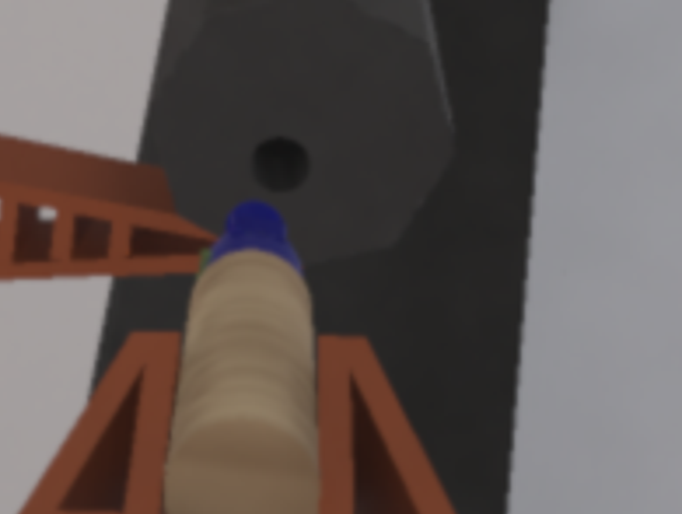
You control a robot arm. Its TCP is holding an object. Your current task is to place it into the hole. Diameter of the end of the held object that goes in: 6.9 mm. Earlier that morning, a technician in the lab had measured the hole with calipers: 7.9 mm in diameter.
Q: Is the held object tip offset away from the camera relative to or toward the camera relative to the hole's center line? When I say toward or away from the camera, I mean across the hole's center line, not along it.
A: Toward
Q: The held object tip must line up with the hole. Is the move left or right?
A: Right
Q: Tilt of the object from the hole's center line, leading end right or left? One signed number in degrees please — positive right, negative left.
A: 0
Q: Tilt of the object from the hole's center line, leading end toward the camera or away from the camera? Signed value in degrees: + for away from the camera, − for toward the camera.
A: 11
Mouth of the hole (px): (280, 164)
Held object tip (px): (254, 228)
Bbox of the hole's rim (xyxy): [249, 137, 310, 192]
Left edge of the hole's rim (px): (249, 163)
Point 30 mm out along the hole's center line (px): (277, 275)
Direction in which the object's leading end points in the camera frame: [0.04, -0.13, 0.99]
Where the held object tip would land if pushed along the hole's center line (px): (258, 147)
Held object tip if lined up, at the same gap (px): (278, 247)
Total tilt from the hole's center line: 11 degrees
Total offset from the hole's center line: 0.004 m
